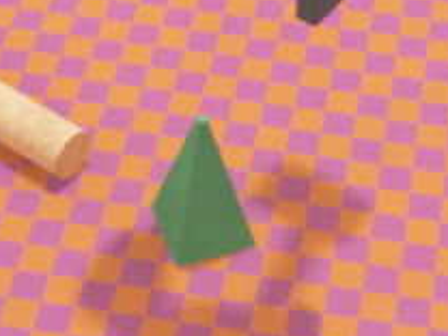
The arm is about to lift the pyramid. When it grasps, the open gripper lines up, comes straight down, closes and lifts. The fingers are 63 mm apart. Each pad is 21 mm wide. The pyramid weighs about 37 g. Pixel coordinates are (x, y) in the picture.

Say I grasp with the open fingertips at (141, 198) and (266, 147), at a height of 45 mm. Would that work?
Yes
